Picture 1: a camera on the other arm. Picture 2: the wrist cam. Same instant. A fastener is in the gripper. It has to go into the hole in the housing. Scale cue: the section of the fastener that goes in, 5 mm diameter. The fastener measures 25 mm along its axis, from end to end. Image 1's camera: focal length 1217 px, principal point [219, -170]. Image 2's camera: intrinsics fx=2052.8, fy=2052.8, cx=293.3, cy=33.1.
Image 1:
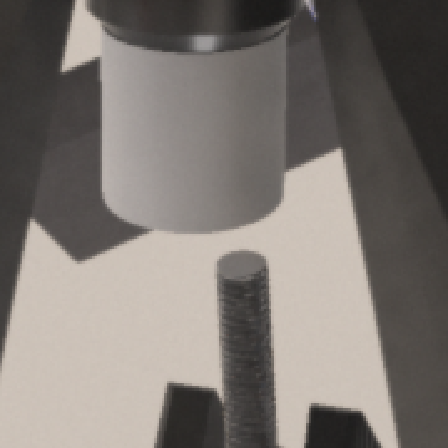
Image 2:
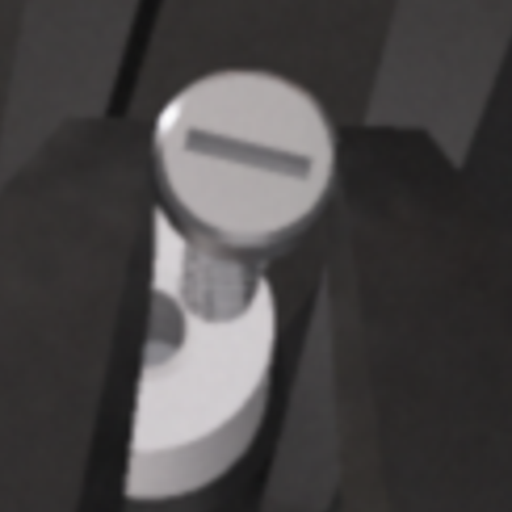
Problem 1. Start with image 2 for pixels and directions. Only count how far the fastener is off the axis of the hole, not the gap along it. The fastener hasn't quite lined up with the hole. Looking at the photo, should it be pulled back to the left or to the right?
It should be pulled back to the left.
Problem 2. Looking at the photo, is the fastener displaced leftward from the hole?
No
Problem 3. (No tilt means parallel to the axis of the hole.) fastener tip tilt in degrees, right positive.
-3
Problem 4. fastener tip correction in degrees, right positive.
3
